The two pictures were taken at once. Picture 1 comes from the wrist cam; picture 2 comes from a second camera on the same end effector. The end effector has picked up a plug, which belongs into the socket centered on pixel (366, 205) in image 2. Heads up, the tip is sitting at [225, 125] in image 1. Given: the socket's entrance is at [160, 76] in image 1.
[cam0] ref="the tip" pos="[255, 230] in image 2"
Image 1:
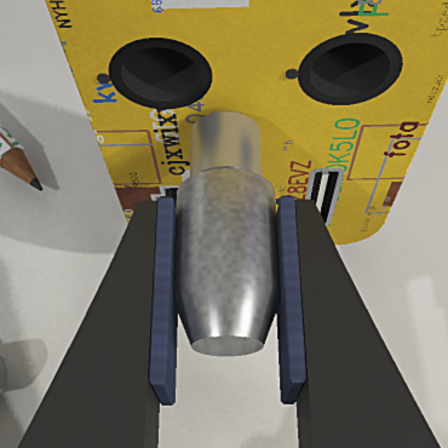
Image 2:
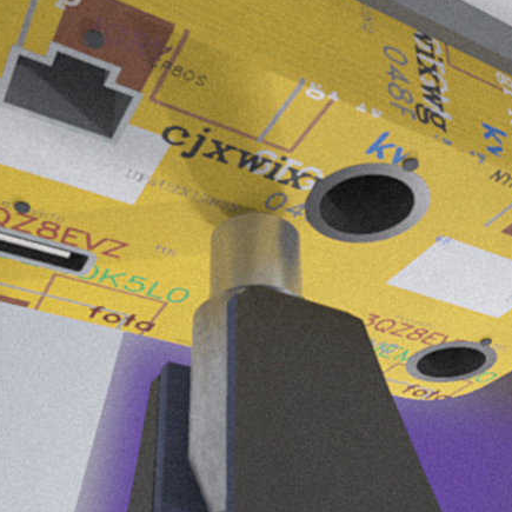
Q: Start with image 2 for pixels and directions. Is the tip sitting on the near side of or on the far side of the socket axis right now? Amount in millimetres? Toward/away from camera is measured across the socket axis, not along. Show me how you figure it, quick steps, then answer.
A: Image 2: tip at [255, 230], socket at [366, 205]
Image 1: tip at [225, 125], socket at [160, 76]
Let g be the gap along the axis, d the offset away from image 2's camera, and s the offset to the right in image 2
s ≈ -14.6 mm
In image 2 it looks 1.4 mm out along the axis: 0.79 g + 0.61 d + 0.05 s = 1.4
In image 1 it looks 7.2 mm out along the axis: 0.75 g - 0.45 d - 0.49 s = 7.2
Solving: g = 1.2 mm, d = 1.9 mm
So: 1.9 mm to the far side
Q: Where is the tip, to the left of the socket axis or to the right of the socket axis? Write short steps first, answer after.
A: Tip at [255, 230], socket at [366, 205]
Gap along the axis ≈ 1.3 mm
Pushed straight in, it lands at [255, 222]
Its miss has a component of 112.4 px left
Scale that way ≈ 7.67 px/mm
Offset = 112.4 / 7.67 = 14.7 mm
So: left
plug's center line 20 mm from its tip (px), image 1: [226, 228]
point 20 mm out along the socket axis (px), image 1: [155, 185]
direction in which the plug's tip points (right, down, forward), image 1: [-0.01, -0.89, 0.45]
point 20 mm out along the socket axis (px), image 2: [379, 341]
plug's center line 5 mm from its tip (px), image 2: [255, 262]
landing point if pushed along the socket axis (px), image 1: [225, 119]
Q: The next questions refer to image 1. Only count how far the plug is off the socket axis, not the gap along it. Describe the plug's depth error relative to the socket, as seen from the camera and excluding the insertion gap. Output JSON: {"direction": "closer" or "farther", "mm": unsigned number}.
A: {"direction": "farther", "mm": 10.2}
